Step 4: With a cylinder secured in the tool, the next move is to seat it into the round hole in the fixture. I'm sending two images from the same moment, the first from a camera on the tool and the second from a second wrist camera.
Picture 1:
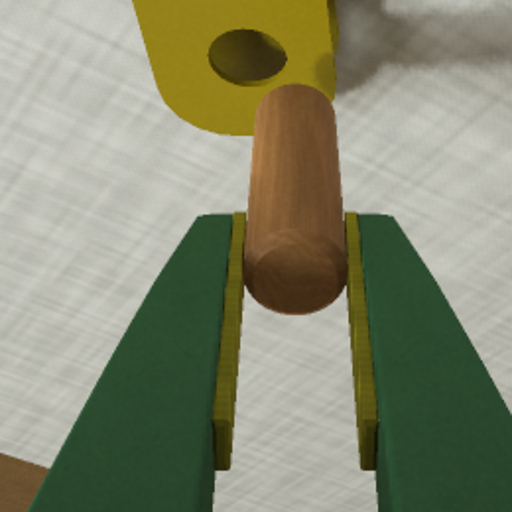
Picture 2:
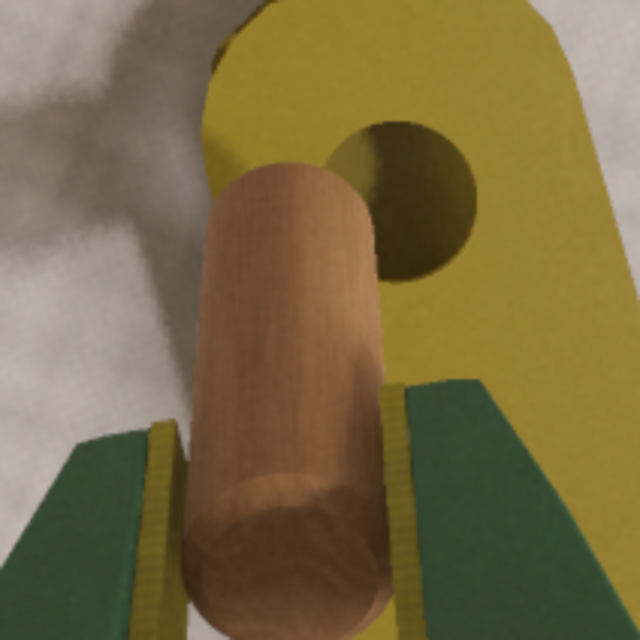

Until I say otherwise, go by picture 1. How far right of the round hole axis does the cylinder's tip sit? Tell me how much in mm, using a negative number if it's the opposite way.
+9.8
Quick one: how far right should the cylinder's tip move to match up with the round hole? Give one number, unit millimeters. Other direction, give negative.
-9.8
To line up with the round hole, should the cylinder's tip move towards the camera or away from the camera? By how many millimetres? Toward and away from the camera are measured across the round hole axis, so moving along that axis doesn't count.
0.4 mm towards
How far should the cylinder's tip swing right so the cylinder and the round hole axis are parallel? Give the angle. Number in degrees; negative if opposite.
+2
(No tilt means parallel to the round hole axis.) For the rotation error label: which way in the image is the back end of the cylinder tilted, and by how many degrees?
Right, 2°
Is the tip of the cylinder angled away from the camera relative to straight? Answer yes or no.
yes
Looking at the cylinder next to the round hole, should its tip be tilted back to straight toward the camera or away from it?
Its tip should be tilted back toward the camera.
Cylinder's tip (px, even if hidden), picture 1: (295, 116)
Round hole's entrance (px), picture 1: (247, 58)
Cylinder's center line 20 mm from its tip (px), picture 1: (295, 176)
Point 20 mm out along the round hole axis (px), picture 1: (234, 139)
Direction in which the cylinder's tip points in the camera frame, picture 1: [0.00, -0.38, 0.93]
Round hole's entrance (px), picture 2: (396, 202)
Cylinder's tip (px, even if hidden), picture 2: (289, 229)
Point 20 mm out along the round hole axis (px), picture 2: (412, 240)
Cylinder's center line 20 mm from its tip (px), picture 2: (289, 358)
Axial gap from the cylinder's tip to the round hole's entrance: 12.5 mm
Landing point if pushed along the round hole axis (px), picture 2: (287, 206)
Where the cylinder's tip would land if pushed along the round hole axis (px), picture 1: (300, 66)
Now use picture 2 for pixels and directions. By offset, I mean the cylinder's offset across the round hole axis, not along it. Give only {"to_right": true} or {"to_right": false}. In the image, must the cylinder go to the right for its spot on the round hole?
{"to_right": true}
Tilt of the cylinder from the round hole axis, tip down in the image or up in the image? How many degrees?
19° up
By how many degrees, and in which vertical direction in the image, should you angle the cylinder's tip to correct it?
19° down
